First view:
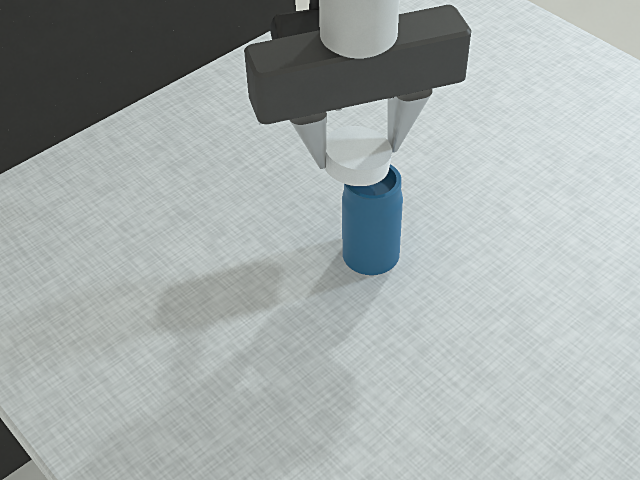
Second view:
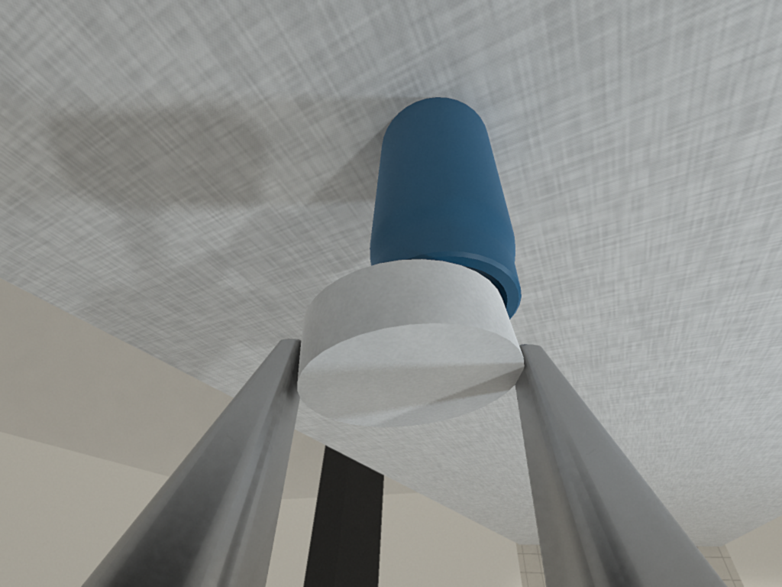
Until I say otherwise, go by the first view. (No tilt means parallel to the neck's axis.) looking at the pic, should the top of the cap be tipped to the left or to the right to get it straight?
left
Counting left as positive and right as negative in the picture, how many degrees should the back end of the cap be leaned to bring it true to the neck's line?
7°
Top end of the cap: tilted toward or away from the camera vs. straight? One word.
away
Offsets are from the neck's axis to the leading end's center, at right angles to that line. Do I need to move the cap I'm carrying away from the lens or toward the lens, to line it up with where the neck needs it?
I need to move it toward the lens.
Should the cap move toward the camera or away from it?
toward
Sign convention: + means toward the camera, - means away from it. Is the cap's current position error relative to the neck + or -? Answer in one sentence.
The error is -.
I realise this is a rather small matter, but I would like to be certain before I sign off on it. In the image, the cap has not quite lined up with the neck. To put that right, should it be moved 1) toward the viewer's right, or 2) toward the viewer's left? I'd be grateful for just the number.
1
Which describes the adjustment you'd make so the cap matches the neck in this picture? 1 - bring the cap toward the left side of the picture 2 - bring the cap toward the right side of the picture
2
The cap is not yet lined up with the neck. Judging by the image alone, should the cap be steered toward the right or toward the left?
Toward the right
